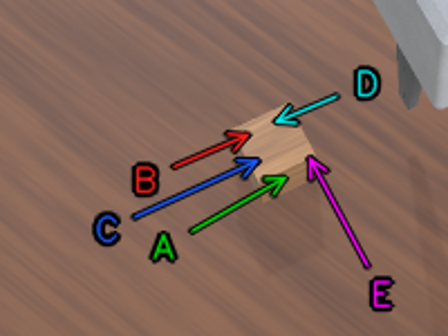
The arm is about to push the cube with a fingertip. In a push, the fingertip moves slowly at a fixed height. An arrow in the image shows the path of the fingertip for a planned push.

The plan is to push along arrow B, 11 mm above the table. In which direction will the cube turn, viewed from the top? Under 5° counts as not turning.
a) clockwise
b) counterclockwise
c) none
a

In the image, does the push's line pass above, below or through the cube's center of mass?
Above it

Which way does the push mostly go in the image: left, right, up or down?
right
